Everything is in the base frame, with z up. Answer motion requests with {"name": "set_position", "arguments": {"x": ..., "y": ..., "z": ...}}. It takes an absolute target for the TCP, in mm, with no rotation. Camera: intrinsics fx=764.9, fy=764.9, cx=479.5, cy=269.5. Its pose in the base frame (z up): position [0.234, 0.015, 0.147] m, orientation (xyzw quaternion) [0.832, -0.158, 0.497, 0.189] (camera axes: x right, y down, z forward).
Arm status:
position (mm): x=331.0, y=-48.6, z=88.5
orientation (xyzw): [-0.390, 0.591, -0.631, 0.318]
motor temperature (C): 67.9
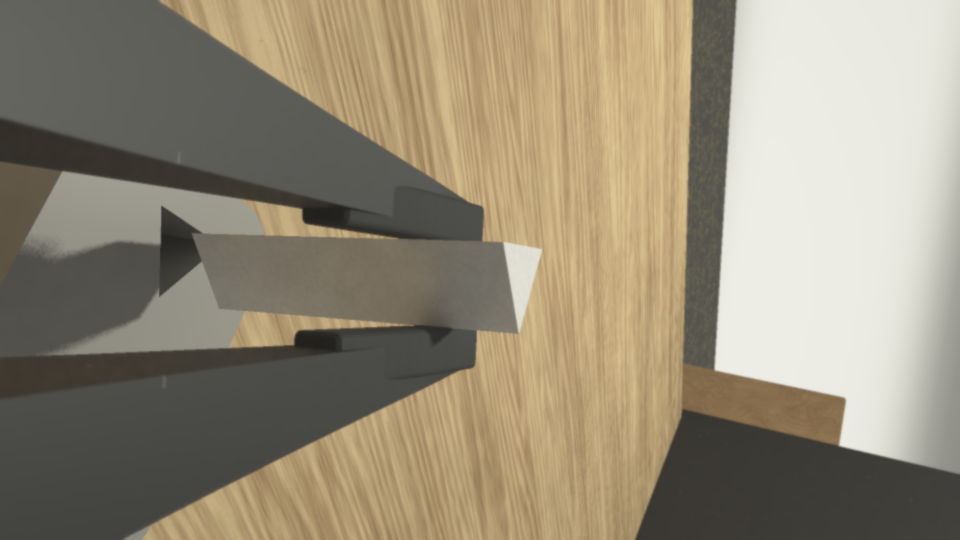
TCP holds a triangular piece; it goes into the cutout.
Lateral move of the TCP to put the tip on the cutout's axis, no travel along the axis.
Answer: {"name": "set_position", "arguments": {"x": 331.3, "y": -48.1, "z": 88.5}}
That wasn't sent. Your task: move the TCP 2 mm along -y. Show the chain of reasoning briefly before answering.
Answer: Now at x=331.0, y=-48.6, z=88.5
Move by x=0.0, y=-2.0, z=0.0
x: 331.0 + 0.0 = 331.0
y: -48.6 - 2.0 = -50.6
z: 88.5 + 0.0 = 88.5
=> {"name": "set_position", "arguments": {"x": 331.0, "y": -50.6, "z": 88.5}}
